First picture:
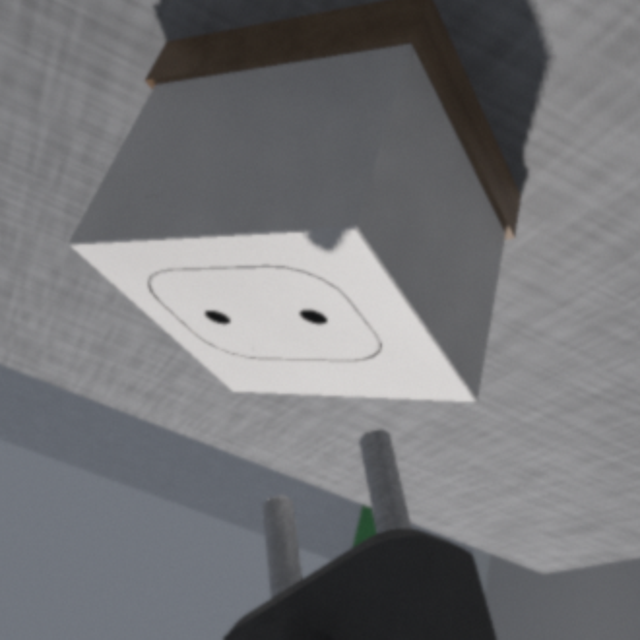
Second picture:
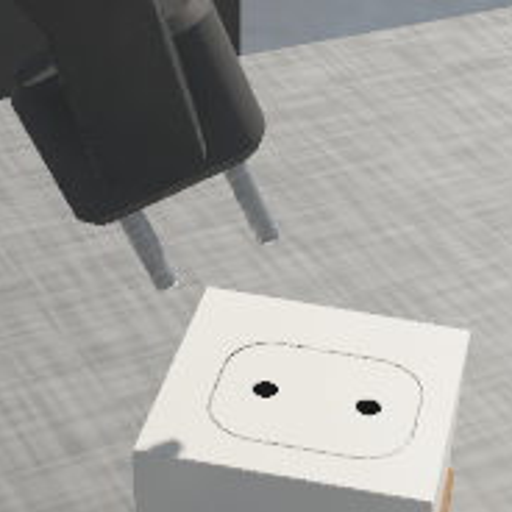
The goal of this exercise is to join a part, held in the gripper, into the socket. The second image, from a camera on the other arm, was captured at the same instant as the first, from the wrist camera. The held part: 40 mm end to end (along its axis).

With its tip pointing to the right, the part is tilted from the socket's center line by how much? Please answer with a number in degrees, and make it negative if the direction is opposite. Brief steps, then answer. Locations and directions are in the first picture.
Tip at (324, 469)
20 mm back along its center line: (348, 619)
If it were straight, that would be at (281, 627)
The difference has a component of 58.2 px to the right
At about 8.1 px/mm, that's 58.2 / 8.1 = 7.2 mm
Its back end leans asin(7.2 / 20) = 21° that way, so its tip points to the left
Answer: -21
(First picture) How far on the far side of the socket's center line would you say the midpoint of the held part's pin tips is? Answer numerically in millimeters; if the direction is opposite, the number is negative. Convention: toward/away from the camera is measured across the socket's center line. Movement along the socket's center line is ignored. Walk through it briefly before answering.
The first picture: tip at (324, 469), socket at (264, 317)
The second picture: tip at (219, 262), socket at (316, 398)
Let g be the gap along the axis, d the offset away from the first picture's camera, and s the offset to the right in the first picture
s ≈ 15.6 mm
In the first picture it looks 17.1 mm out along the axis: 0.91 g + 0.42 d - 0.03 s = 17.1
In the second picture it looks -18.1 mm across the axis (right is positive): 0.69 d - 0.72 s = -18.1
Solving: g = 23.9 mm, d = -10.0 mm
Answer: -10.0
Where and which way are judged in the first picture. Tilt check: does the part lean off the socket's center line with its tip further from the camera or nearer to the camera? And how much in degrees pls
further, 17 degrees
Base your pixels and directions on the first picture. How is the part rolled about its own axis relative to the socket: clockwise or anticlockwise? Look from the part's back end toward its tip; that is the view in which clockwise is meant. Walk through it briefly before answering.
Across its tip, its midline runs from (267, 508) to (385, 428)
Matched to the socket, that would run from (250, 500) to (399, 438)
So it's rolled about 19° anticlockwise
Answer: anticlockwise
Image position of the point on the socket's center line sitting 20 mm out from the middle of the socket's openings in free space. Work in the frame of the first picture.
(222, 433)
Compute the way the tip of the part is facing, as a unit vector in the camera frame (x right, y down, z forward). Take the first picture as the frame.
[-0.20, -0.65, 0.74]
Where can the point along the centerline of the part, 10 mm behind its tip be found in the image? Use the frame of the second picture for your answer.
(192, 210)
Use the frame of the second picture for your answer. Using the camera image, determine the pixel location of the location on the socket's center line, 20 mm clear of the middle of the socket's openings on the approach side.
(323, 302)
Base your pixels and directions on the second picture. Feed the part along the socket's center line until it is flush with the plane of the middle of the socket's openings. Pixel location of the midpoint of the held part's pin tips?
(218, 378)
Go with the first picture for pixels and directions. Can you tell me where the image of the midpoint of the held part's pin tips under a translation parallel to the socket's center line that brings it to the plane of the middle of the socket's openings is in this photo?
(365, 320)
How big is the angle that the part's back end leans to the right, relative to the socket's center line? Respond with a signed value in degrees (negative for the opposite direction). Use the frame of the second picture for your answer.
-26
